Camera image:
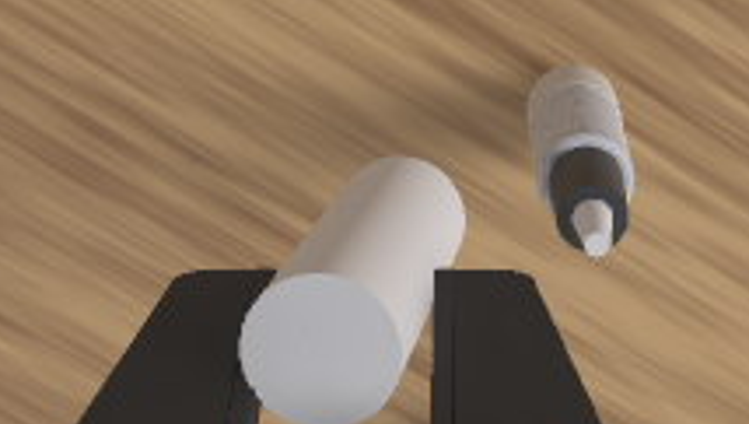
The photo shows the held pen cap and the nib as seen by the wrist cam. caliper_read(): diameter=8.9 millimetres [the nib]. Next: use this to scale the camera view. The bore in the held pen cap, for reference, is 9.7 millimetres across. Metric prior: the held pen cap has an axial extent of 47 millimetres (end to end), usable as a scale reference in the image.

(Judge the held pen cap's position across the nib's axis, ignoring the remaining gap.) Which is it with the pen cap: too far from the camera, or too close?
Too close to the camera, 4.7 mm.
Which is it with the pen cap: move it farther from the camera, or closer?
Move it farther from the camera, 4.7 mm.
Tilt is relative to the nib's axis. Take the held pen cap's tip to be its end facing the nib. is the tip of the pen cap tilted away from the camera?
yes
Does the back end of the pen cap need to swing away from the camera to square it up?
Yes
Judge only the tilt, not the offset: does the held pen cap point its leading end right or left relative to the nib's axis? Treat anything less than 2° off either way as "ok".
right
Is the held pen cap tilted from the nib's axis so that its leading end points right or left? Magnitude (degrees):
6.1° right
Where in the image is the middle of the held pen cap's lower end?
(401, 218)
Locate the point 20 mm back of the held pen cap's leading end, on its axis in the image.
(371, 267)
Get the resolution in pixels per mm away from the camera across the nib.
8.8
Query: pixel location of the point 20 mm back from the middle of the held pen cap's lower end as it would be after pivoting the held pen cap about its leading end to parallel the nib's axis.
(395, 290)
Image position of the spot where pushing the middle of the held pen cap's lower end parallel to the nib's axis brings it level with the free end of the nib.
(401, 214)
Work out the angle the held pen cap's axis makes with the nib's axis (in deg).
9.0
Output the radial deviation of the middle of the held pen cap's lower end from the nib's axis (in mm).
21.0
